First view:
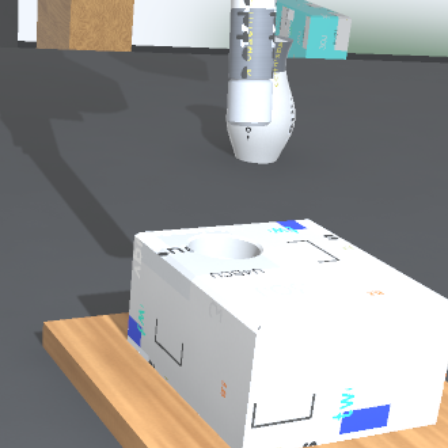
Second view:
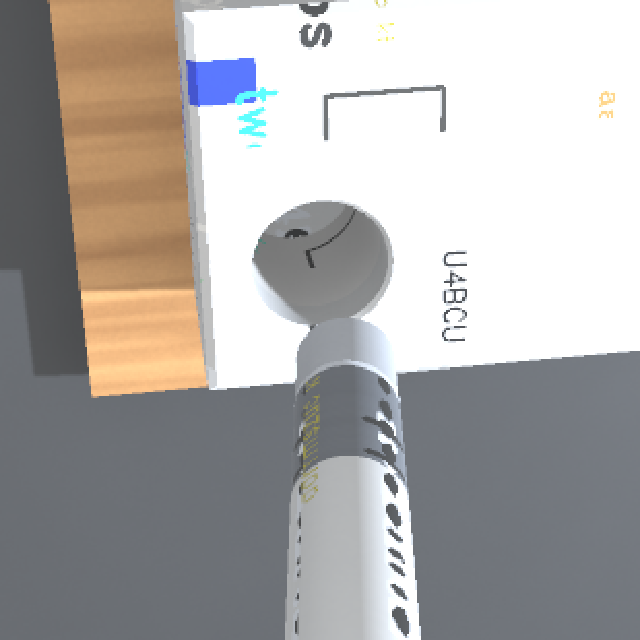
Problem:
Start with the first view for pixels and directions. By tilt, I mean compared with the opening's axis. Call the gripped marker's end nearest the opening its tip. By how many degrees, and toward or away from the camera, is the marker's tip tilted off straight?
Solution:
7.8 degrees, toward the camera.
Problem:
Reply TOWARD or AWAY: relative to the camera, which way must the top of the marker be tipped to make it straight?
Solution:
TOWARD
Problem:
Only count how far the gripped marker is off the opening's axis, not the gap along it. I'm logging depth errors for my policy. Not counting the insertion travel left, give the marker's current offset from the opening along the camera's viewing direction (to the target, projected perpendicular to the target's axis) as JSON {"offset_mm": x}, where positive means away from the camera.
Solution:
{"offset_mm": 3.6}
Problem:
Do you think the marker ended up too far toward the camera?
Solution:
No
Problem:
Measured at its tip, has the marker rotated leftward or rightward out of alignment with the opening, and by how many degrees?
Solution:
Rightward, 4.1°
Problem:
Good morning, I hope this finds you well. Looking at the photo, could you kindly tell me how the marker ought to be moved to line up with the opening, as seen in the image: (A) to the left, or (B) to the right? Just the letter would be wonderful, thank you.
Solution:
A
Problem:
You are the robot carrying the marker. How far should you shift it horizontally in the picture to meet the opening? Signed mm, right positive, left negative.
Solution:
-2.8 mm
